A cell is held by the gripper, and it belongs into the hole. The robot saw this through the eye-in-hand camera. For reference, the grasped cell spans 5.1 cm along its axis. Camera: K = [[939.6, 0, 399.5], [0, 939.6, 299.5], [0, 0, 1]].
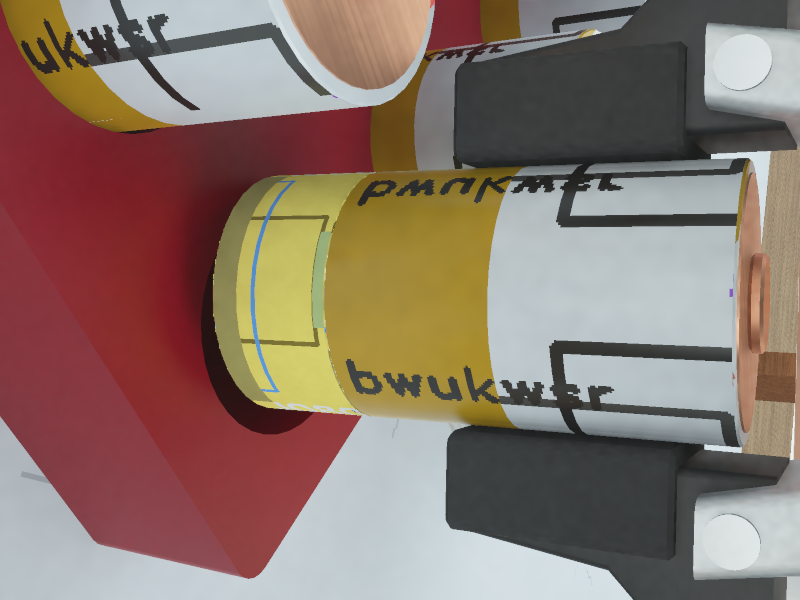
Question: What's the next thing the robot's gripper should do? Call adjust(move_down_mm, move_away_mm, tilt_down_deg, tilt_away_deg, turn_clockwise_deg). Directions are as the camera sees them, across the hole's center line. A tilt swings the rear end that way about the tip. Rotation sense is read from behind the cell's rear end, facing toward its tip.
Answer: adjust(3.3, 3.5, 0, -7, 0)
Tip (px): [279, 292]
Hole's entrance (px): [280, 320]
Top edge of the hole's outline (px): [284, 207]
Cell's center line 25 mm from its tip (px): [489, 297]
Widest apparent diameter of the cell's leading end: 230 px
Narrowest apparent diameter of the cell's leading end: 125 px
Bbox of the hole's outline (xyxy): [201, 206, 345, 433]
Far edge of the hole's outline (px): [345, 321]
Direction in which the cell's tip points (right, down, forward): [-0.91, -0.02, 0.42]
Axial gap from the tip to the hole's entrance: 2 mm
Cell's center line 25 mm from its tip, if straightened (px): [478, 296]
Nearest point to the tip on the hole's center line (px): [297, 321]
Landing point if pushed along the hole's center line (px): [262, 291]
